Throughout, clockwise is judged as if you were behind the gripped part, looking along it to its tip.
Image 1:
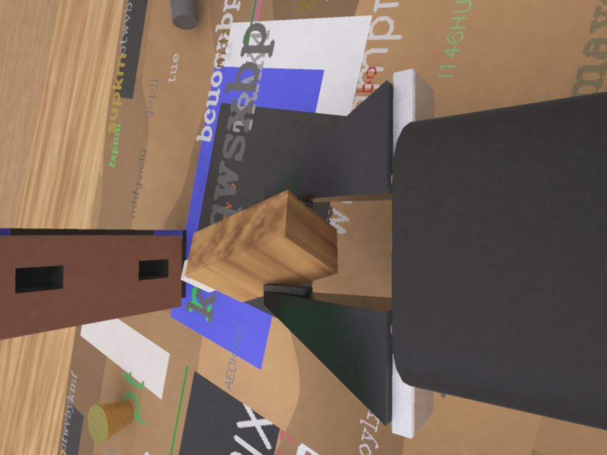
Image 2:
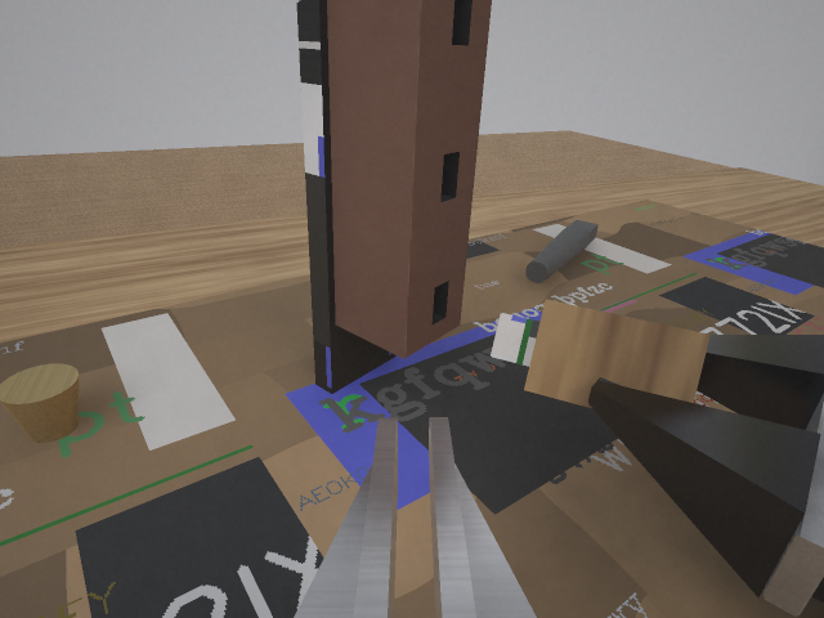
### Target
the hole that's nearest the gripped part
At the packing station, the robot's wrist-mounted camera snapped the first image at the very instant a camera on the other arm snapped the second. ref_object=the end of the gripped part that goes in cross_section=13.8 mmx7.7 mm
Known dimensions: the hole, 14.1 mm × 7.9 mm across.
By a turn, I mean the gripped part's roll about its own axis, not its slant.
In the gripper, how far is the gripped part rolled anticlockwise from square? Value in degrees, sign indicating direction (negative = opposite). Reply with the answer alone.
-27.8
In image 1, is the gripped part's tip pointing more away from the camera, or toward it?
Away
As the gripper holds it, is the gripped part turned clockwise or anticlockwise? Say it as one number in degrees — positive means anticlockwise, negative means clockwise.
-27.8
